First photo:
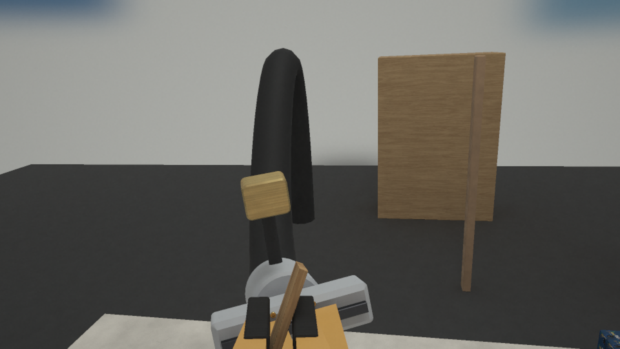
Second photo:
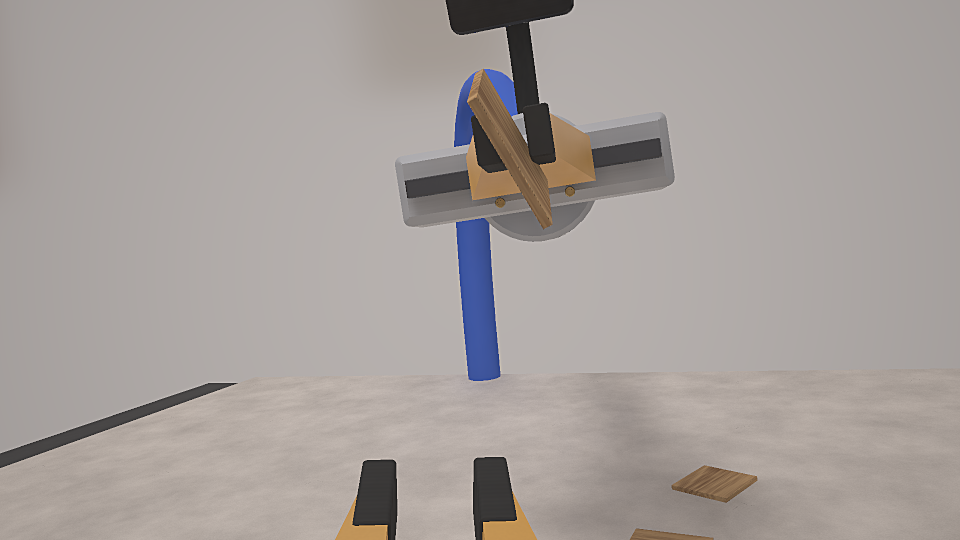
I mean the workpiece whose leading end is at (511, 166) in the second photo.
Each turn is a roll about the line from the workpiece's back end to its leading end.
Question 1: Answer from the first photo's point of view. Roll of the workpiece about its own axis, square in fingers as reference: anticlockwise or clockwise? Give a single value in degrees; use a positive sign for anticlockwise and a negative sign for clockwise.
-20

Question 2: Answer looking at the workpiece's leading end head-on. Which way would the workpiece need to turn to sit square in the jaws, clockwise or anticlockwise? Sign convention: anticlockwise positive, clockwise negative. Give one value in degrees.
-20

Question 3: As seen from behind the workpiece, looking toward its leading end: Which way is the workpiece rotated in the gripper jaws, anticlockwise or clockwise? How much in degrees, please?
Clockwise, 20°

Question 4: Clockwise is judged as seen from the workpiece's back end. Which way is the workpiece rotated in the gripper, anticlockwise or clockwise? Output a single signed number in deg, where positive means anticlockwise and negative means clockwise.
-20
